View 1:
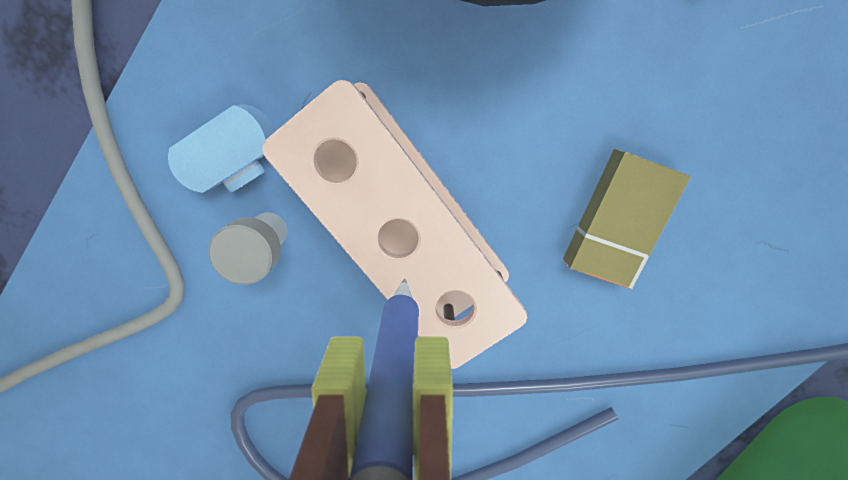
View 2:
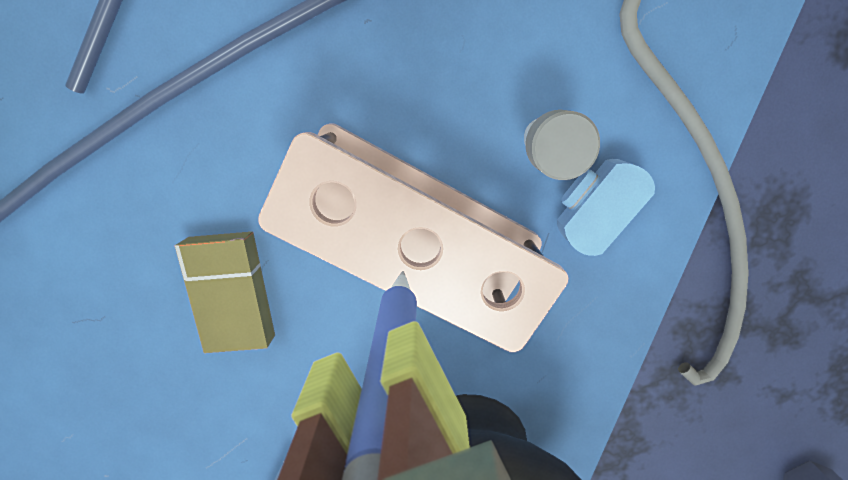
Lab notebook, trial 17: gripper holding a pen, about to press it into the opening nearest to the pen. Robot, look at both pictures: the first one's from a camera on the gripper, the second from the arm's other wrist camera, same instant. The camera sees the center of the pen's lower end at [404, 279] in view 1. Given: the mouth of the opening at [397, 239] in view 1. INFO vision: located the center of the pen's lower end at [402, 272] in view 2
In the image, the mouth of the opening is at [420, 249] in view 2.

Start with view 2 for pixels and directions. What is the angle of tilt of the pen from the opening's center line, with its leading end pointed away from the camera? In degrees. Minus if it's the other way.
0
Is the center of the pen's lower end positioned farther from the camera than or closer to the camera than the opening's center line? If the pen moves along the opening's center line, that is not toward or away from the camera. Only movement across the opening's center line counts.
closer
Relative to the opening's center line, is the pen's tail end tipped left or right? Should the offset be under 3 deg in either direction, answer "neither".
neither
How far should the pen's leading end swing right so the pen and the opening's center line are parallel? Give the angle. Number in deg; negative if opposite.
0
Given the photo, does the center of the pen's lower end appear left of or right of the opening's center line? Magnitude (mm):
left, 5.1 mm
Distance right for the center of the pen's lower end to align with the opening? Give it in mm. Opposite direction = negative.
5.1
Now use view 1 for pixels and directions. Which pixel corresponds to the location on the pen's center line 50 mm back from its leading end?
[393, 375]
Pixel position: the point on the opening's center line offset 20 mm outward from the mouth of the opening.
[394, 258]
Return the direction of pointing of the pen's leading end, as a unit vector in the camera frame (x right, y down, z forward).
[0.00, -0.31, 0.95]
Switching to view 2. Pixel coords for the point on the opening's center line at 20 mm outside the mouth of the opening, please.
[419, 269]
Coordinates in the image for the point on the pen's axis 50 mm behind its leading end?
[390, 365]
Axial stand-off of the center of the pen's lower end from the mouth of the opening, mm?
27.9 mm
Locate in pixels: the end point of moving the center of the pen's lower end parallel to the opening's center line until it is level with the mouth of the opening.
[406, 243]
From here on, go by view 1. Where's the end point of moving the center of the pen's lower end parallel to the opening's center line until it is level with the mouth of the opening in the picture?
[408, 250]
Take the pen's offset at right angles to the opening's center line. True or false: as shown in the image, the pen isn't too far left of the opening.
True
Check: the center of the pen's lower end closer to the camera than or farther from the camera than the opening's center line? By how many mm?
farther, 3.4 mm
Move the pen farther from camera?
No
